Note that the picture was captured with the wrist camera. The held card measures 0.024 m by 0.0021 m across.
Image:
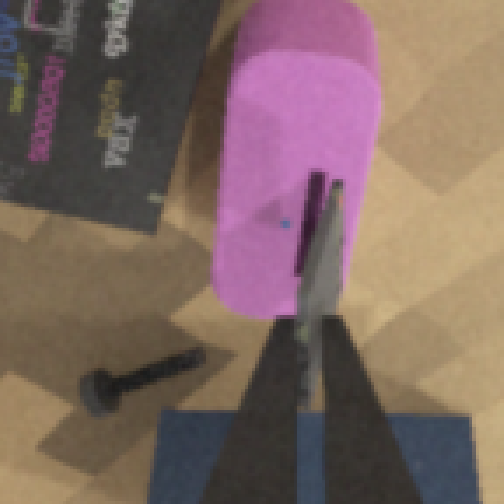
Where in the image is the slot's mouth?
(310, 225)
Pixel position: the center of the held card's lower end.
(338, 235)
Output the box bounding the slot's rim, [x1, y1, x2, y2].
[293, 169, 328, 277]
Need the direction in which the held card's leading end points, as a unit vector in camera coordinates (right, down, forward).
[0.20, -0.73, 0.65]
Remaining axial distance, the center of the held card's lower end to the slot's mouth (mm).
7.9 mm
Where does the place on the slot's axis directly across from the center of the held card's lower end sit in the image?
(309, 251)
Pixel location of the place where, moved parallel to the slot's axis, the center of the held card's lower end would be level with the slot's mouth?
(338, 209)
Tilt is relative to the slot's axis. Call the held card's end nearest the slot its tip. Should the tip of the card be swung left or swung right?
It should be swung left.
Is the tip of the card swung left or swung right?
It's swung right.
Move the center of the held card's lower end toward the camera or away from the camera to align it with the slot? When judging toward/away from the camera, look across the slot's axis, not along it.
Away
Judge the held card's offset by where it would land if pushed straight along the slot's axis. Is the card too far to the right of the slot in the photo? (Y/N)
Y
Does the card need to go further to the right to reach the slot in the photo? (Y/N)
N
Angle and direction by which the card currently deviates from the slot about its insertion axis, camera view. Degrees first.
8° counterclockwise
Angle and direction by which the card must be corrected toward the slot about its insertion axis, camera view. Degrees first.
8° clockwise
